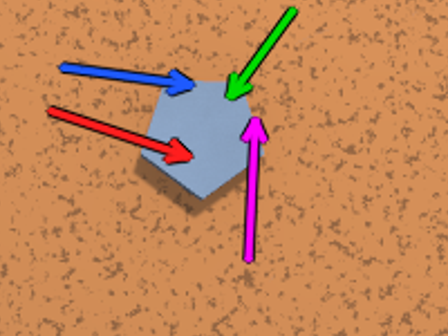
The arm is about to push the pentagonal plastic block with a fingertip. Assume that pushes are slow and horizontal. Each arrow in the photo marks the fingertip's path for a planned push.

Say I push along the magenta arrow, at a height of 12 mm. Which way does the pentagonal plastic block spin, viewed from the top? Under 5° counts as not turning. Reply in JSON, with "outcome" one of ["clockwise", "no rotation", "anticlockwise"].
{"outcome": "anticlockwise"}
